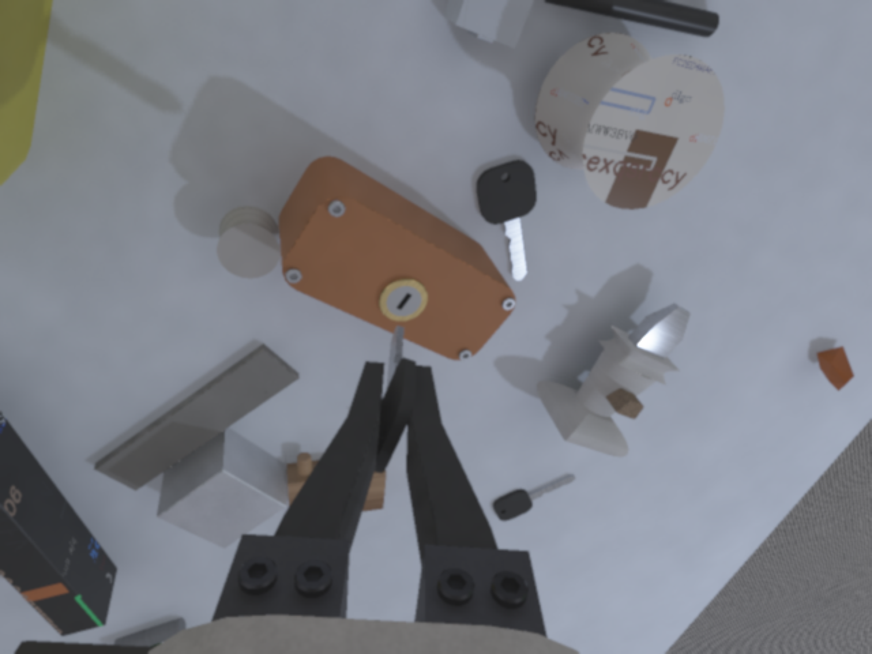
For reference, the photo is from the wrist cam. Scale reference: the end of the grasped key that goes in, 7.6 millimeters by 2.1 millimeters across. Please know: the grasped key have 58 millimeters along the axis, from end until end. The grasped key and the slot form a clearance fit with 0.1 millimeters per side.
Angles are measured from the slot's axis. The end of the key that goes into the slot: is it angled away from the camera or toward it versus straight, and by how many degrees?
Away from the camera, 12.0°

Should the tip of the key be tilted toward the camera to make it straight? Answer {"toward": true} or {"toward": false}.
{"toward": true}

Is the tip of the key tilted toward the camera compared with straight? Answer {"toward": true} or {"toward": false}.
{"toward": false}

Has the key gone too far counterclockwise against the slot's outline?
Yes

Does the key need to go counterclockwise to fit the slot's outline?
No

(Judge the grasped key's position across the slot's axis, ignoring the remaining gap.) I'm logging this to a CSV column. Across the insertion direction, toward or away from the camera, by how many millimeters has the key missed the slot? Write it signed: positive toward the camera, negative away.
11.3

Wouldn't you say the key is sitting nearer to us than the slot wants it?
Yes

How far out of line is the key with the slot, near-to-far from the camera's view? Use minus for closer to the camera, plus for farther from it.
-11.3 mm

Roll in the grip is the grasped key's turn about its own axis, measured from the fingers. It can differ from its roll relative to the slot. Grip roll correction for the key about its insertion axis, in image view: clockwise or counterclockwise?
counterclockwise

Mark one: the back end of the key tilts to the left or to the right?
left

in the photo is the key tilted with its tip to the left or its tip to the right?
right

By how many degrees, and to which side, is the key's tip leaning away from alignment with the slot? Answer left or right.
10.2 degrees, right

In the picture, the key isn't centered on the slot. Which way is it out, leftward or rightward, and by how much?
Leftward, 5.4 mm

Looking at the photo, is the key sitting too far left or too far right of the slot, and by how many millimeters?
Too far left, 5.4 mm
